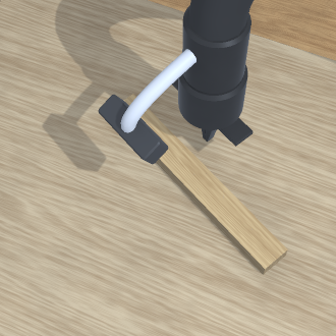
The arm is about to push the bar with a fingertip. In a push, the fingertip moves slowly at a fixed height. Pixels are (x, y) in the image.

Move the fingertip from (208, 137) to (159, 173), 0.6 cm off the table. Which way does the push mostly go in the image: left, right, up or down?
left

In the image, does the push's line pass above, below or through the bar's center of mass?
Above it

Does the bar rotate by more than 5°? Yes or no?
Yes
